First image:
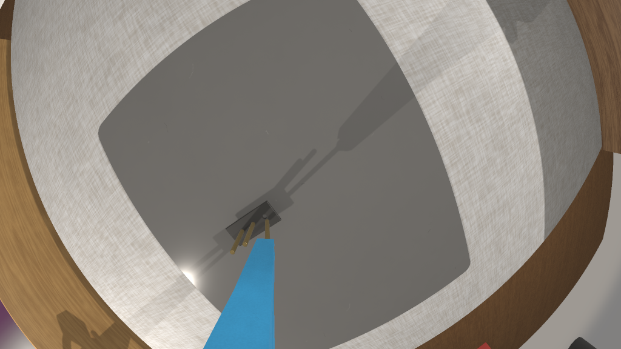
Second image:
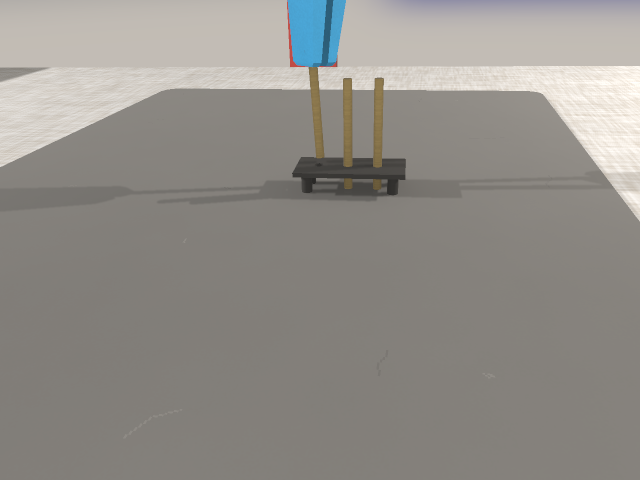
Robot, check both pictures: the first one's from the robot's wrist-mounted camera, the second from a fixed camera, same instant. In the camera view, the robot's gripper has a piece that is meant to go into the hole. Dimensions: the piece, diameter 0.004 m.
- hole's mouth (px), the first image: (264, 216)
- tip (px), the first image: (267, 221)
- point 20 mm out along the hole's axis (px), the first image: (261, 225)
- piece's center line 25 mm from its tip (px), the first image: (267, 234)
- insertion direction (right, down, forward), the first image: [-0.08, -0.22, 0.97]
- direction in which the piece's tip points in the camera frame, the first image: [-0.19, -0.27, 0.94]
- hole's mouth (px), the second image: (319, 164)
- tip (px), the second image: (320, 157)
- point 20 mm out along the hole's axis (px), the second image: (317, 122)
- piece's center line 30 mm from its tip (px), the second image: (315, 91)
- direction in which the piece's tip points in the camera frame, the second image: [0.08, 0.94, 0.33]
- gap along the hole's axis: 2.1 mm
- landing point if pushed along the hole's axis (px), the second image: (320, 161)
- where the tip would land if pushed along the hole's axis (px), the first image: (267, 220)
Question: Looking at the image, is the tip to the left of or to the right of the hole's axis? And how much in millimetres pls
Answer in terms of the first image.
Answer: right, 3.4 mm
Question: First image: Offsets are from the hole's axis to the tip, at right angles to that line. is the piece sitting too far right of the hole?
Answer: yes
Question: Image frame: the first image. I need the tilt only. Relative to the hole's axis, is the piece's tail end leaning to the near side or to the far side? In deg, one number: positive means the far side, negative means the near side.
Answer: 1
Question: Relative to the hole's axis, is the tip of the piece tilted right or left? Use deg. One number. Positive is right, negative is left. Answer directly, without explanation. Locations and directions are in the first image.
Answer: -7
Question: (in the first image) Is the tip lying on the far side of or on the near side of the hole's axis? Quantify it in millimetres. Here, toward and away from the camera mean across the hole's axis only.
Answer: far side, 2.6 mm
